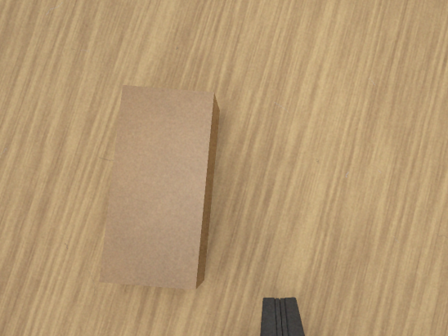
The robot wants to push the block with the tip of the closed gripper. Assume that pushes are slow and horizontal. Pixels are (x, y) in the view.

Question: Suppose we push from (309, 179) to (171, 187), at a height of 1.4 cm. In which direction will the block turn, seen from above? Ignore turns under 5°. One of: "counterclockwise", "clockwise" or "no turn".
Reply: no turn
